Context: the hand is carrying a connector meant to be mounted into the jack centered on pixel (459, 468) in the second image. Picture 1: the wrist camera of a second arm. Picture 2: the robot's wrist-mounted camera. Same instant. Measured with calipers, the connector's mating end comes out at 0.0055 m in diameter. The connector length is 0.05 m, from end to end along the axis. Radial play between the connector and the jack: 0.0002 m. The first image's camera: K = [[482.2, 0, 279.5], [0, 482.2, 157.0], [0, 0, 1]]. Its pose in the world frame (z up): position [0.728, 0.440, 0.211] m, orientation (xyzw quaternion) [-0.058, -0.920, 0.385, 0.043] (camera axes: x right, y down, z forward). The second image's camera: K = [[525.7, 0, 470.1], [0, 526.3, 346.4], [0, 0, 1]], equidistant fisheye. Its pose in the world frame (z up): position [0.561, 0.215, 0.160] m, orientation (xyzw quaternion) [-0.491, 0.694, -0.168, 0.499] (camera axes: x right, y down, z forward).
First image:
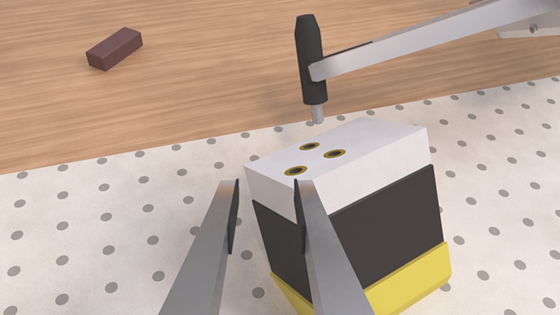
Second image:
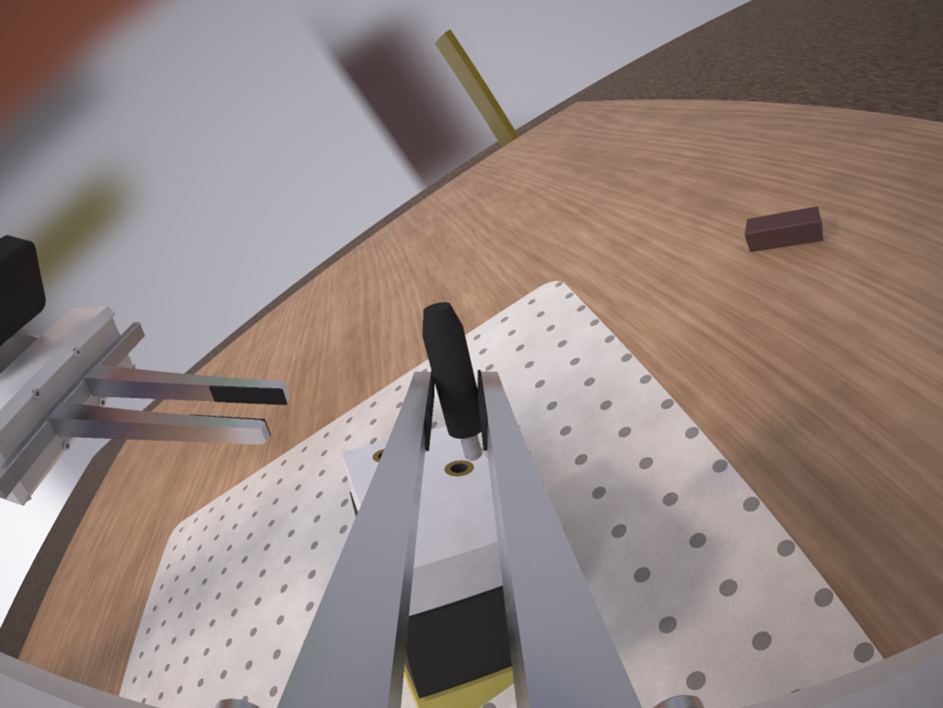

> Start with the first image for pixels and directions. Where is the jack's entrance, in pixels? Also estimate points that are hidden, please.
[309, 146]
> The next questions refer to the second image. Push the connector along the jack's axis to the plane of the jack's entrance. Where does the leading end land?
[476, 479]
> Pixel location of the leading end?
[474, 457]
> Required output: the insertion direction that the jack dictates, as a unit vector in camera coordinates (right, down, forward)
[0.09, 0.94, 0.33]
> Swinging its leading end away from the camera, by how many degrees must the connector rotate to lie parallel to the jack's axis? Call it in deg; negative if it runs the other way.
-4
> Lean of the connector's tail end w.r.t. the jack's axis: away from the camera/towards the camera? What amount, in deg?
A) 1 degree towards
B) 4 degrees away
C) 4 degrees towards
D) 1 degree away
C
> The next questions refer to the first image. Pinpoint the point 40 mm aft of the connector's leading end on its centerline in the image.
[307, 38]
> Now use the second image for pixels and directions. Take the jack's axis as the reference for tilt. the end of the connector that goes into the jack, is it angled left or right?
right
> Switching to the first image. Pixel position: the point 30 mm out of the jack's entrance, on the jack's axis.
[295, 84]
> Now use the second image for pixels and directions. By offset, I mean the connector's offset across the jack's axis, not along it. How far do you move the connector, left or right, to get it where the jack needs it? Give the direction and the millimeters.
5.1 mm left
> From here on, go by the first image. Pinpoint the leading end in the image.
[318, 122]
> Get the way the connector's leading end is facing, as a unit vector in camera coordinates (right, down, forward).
[0.15, 0.89, 0.43]
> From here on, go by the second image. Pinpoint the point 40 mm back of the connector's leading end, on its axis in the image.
[444, 339]
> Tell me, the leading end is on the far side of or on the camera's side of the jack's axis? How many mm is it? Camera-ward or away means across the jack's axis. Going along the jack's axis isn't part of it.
Camera's side, 7.7 mm
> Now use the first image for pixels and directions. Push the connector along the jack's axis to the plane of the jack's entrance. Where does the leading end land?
[321, 139]
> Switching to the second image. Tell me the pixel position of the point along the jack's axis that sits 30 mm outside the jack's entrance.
[449, 385]
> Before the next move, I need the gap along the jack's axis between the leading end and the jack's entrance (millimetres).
8.3 mm
